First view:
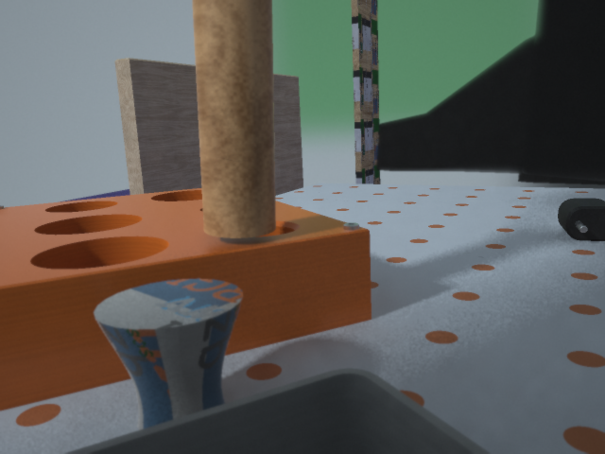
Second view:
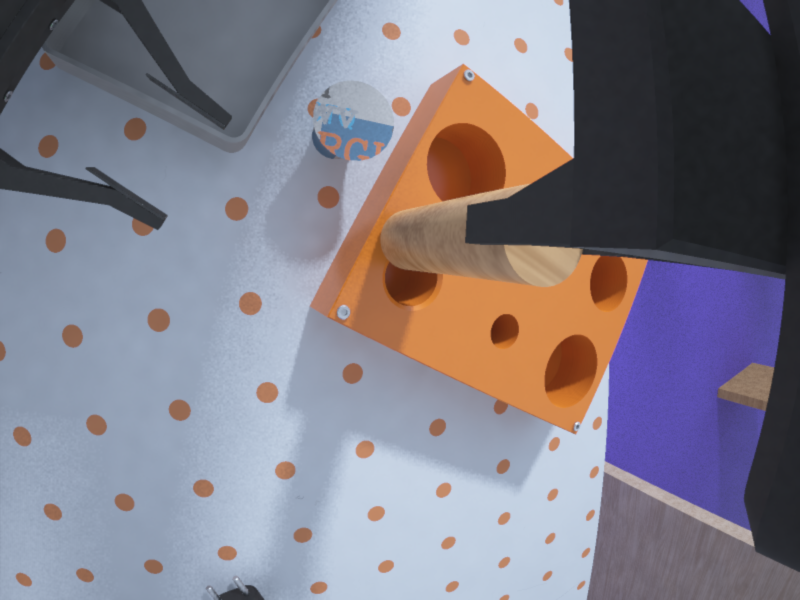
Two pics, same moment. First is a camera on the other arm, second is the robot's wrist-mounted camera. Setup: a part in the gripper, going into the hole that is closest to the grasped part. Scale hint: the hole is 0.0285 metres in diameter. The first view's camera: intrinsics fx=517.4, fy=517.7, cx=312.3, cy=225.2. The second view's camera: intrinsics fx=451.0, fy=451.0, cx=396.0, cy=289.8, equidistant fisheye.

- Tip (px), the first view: (240, 228)
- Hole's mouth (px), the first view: (262, 228)
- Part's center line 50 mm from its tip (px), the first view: (235, 98)
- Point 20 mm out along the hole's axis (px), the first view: (259, 182)
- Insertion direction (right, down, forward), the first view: [0.04, 0.98, 0.20]
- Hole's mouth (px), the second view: (413, 277)
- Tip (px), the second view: (409, 239)
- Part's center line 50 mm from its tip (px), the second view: (457, 237)
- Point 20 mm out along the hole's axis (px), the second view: (432, 280)
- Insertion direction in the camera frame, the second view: [-0.39, -0.10, 0.92]
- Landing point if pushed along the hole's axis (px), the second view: (405, 239)
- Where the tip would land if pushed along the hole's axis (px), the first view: (240, 238)

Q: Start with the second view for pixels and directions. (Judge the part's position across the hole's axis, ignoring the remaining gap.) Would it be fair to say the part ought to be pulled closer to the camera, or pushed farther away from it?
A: pushed

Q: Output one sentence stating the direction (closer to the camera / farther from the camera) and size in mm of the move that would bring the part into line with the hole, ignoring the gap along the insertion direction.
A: Move it 5.8 mm farther from the camera.

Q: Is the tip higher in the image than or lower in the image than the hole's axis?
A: Higher

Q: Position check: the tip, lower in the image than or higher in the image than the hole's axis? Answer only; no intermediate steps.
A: Higher

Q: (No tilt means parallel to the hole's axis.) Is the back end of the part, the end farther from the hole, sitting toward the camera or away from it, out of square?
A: Toward the camera

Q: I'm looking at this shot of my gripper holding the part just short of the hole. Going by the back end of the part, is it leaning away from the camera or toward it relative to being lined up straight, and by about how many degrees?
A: Toward the camera, 4°

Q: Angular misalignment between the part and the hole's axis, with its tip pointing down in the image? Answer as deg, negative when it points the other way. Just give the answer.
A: 0

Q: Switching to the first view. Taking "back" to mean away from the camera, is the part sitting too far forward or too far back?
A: too far forward

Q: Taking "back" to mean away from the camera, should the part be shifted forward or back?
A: back
